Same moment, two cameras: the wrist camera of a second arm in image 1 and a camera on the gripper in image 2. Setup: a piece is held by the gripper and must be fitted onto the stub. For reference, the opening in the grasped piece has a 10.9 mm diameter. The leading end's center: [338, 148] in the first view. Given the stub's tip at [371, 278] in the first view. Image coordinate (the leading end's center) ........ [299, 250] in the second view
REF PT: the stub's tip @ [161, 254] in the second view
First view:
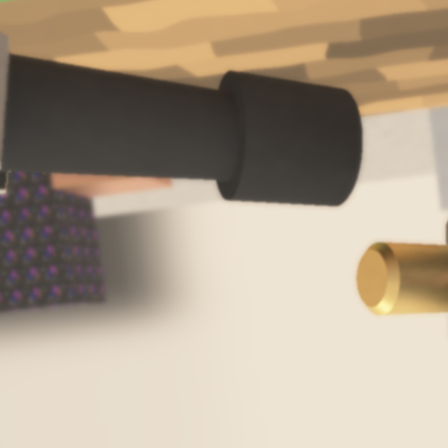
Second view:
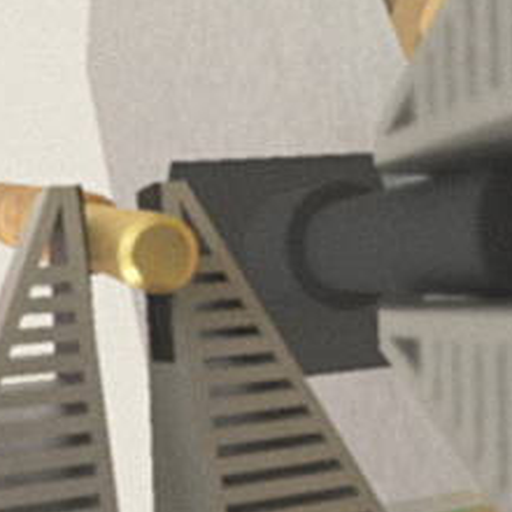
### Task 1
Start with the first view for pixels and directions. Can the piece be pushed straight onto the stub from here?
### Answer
Not yet. Swing the piece's back end 6 deg to the near side, pivoting on its leading end. Move the piece 16.8 mm toward the bottom of the picture and 3.0 mm to the near side. Then guide it straight on.
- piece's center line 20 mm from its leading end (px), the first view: [177, 131]
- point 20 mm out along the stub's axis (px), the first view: [225, 278]
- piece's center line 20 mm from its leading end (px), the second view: [365, 244]
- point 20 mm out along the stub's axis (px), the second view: [210, 267]
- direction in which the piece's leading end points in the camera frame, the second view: [-0.42, -0.02, 0.91]
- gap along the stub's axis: 4.3 mm
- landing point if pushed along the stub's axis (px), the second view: [287, 248]
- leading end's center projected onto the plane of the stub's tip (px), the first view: [366, 152]
